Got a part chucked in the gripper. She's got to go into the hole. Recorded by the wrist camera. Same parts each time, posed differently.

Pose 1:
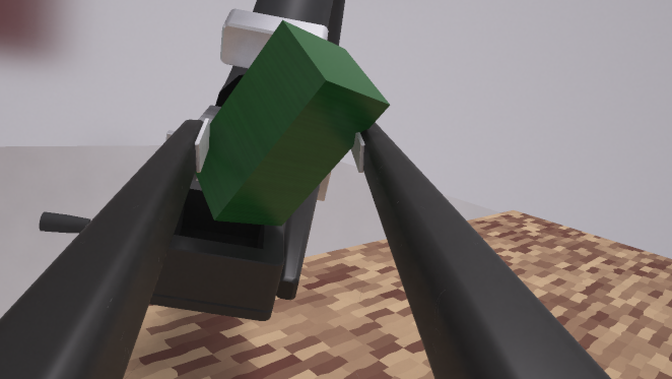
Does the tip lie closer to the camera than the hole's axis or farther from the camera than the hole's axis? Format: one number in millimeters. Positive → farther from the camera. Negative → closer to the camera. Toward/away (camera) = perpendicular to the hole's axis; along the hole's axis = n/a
2
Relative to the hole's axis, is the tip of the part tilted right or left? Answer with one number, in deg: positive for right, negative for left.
-23.4
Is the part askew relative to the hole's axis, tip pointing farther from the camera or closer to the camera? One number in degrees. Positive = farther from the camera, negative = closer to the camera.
6.6
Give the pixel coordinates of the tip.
(234, 190)
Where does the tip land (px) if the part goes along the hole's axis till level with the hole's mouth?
(230, 214)

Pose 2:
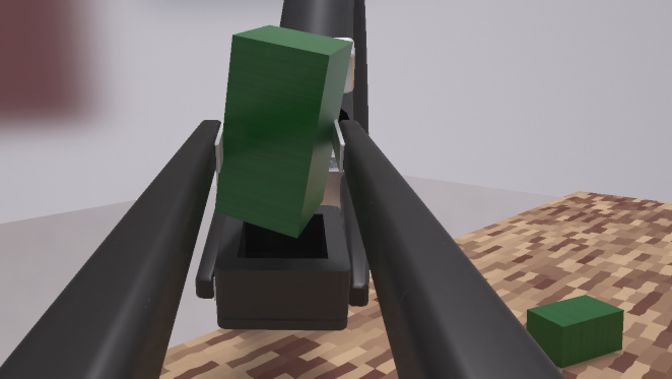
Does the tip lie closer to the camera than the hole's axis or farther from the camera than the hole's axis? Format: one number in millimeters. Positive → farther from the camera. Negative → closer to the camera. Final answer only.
-3
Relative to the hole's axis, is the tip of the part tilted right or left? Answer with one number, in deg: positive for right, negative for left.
-7.7
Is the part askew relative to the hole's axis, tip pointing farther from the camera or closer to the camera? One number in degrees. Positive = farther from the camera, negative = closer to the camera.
0.3
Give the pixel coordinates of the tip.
(271, 206)
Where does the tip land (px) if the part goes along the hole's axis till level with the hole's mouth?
(271, 238)

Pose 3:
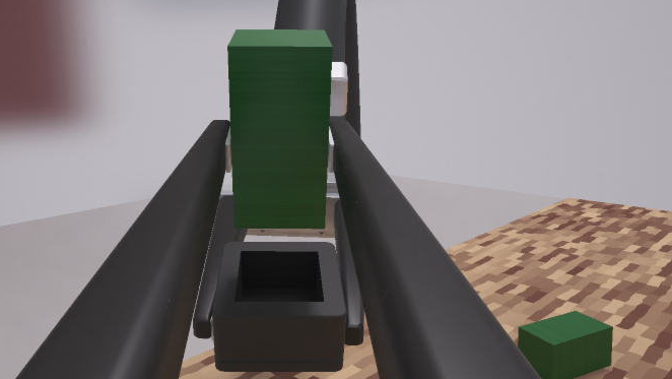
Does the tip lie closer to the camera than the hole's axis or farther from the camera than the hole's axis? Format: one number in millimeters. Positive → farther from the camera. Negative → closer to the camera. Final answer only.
0
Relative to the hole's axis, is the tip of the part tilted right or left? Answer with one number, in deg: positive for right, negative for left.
0.0
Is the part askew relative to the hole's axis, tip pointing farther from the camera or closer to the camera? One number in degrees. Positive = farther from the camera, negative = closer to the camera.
0.0
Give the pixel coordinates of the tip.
(279, 206)
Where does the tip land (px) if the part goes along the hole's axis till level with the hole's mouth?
(279, 274)
